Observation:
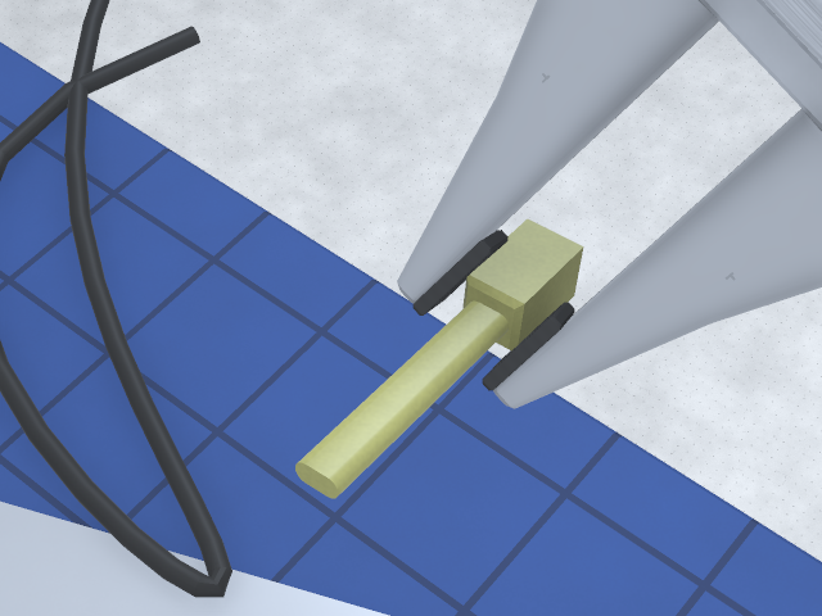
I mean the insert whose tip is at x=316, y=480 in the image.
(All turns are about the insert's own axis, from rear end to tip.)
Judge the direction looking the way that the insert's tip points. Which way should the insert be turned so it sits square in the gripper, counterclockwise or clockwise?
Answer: Counterclockwise

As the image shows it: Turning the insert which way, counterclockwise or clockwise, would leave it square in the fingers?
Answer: Clockwise

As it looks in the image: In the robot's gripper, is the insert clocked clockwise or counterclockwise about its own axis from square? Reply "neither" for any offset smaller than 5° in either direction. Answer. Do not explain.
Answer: Counterclockwise

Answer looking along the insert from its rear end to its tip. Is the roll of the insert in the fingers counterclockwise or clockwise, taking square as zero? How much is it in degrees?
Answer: Clockwise, 27°
